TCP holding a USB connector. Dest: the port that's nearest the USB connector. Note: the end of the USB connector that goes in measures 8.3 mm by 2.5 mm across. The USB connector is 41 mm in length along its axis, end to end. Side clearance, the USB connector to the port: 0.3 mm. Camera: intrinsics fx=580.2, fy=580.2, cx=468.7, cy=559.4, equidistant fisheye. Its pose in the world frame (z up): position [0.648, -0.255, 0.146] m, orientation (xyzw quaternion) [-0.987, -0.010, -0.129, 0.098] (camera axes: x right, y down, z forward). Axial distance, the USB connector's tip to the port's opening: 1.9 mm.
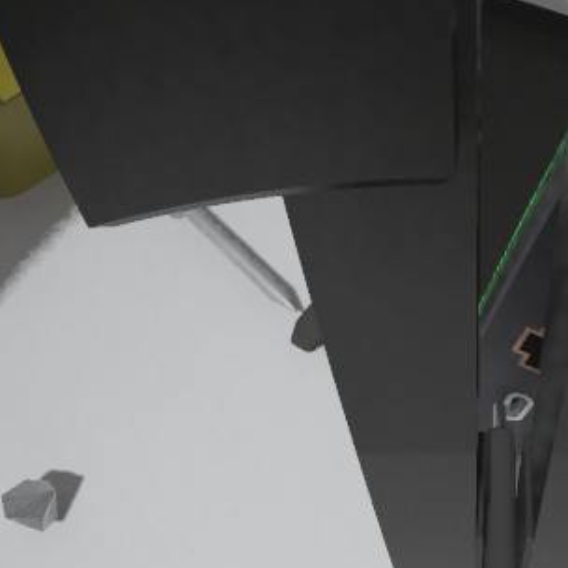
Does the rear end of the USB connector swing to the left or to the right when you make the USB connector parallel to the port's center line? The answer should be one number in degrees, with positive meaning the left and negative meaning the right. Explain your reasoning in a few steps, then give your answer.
Tip at (499, 414)
30 mm back along its center line: (498, 552)
If it were straight, that would be at (456, 554)
The difference has a component of 39.1 px to the right
At about 5.66 px/mm, that's 39.1 / 5.66 = 6.9 mm
Its rear end leans asin(6.9 / 30) = 13° that way, so its tip points to the left
Final answer: 13
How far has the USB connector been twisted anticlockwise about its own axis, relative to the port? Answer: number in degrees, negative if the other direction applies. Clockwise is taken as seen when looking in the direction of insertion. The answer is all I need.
17
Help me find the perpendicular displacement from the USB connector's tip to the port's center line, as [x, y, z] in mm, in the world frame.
[2.3, -0.7, 1.7]
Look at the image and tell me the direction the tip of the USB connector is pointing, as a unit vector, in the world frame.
[0.09, 0.98, -0.20]
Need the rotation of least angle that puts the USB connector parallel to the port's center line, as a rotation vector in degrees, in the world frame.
[11, -3, -12]
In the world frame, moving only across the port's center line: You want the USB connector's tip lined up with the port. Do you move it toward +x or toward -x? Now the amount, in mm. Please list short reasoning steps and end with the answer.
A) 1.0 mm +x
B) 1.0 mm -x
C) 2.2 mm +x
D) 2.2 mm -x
Move to the right ≈ 2.6 mm, along [0.94, -0.28, 0.18]
Move further from the camera ≈ -1.3 mm, along [0.17, -0.05, -0.98]
x: 2.6 × 0.94 + -1.3 × 0.17 = 2.2 mm
Final answer: C
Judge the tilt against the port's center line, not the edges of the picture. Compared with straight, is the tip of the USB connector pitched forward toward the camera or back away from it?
The tip is pitched back away from the camera.
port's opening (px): (515, 407)
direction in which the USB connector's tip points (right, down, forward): [0.03, -0.92, 0.40]
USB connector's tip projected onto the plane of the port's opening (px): (501, 406)
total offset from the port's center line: 2.9 mm
